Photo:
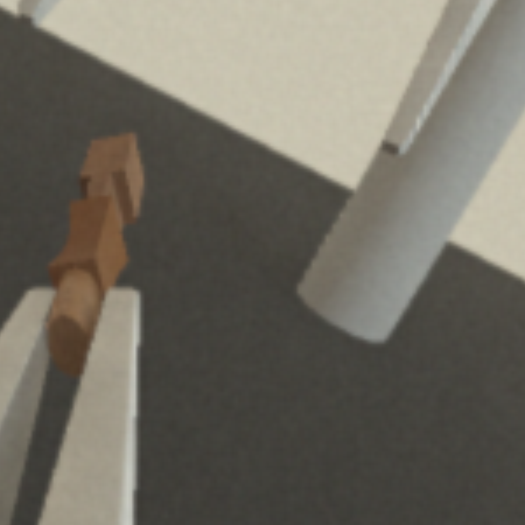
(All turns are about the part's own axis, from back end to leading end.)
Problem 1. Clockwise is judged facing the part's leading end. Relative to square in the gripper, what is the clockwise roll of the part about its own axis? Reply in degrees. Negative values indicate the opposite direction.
11

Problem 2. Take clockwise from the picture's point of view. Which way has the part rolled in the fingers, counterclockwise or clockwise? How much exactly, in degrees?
11 degrees counterclockwise

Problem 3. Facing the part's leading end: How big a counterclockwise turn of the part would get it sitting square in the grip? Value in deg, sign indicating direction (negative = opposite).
11

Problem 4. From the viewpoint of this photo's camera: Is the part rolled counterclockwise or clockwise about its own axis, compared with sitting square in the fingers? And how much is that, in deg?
11 degrees counterclockwise
